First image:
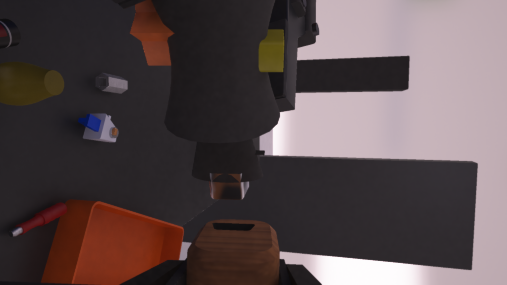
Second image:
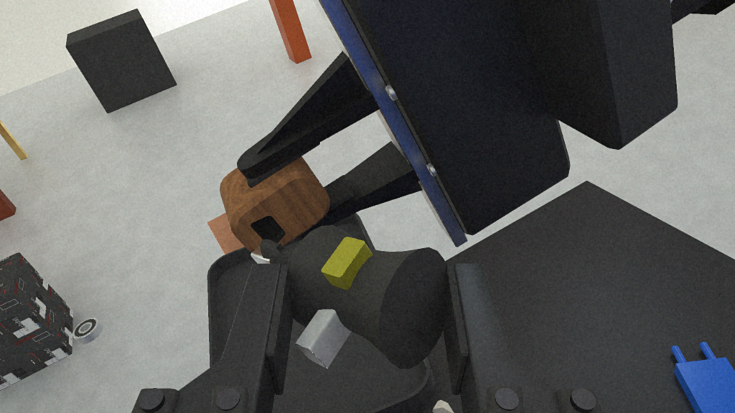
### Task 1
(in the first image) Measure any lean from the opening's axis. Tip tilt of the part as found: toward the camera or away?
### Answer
As found, the tip is tilted 30.3° away from the camera.

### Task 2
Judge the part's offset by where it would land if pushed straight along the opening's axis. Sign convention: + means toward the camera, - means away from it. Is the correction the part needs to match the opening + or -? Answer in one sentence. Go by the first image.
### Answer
The correction is +.

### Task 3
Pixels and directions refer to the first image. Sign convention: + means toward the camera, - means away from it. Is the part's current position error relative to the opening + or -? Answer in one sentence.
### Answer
The error is -.

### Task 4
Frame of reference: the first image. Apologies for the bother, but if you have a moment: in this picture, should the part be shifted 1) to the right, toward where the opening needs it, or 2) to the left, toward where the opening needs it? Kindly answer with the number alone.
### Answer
1

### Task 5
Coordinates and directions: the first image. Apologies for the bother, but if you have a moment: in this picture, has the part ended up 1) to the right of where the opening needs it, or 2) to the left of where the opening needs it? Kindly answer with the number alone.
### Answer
2

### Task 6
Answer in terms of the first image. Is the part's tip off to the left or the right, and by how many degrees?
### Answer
The right, 4.1°

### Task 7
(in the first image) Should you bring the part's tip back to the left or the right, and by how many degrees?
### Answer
The left, 4.1°
